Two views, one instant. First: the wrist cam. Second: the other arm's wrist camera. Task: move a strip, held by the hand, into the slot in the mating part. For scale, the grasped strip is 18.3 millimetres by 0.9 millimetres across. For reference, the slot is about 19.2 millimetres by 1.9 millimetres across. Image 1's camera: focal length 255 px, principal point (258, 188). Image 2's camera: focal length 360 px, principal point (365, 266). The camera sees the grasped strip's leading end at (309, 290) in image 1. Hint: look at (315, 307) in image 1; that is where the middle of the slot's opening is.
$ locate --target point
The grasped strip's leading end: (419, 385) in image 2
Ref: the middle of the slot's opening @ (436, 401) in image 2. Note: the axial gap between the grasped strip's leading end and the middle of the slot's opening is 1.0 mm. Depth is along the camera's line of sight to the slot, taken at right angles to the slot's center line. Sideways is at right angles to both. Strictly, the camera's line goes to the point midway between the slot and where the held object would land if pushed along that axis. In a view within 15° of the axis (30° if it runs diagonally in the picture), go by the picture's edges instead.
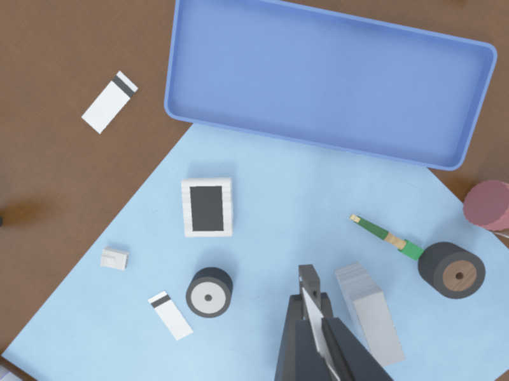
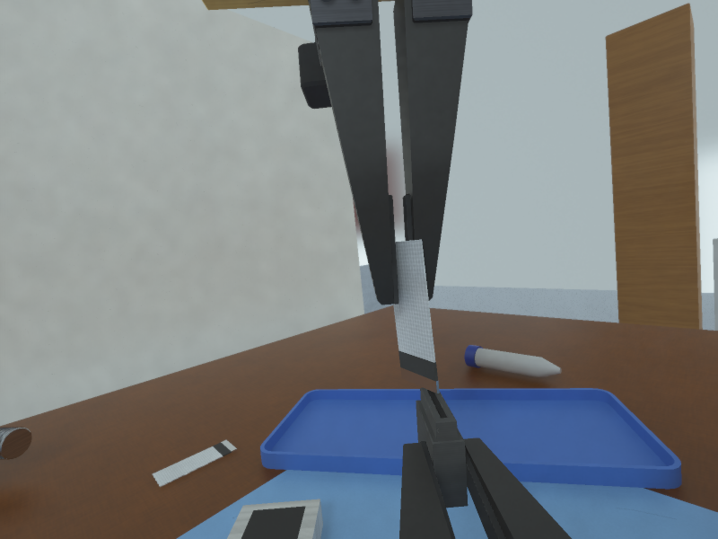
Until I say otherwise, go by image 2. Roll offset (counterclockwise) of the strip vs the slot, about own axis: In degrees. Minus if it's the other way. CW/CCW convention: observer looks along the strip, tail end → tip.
+30
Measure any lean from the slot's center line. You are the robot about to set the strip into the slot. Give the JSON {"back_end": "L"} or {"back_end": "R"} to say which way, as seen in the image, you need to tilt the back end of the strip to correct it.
{"back_end": "R"}
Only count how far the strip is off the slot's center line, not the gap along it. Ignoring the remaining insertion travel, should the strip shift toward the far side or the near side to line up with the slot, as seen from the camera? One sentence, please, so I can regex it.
It should shift toward the near side.
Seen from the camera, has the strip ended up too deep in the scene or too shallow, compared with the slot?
Too deep
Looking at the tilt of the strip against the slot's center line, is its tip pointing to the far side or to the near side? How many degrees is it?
far side, 1°
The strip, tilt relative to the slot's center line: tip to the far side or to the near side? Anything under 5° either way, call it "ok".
ok
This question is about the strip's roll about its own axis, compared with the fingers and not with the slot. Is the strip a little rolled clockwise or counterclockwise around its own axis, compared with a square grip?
counterclockwise
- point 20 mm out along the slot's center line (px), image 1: (326, 334)
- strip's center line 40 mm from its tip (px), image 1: (326, 351)
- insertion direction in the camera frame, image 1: [-0.03, -0.17, 0.98]
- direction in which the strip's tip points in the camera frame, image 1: [0.03, -0.18, 0.98]
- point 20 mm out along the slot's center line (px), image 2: (433, 337)
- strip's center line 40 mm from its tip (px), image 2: (405, 266)
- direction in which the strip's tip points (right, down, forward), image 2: [0.12, 0.99, 0.08]
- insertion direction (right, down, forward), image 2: [0.07, 1.00, 0.07]
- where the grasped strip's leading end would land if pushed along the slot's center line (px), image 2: (419, 387)
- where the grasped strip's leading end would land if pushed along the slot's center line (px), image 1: (308, 289)
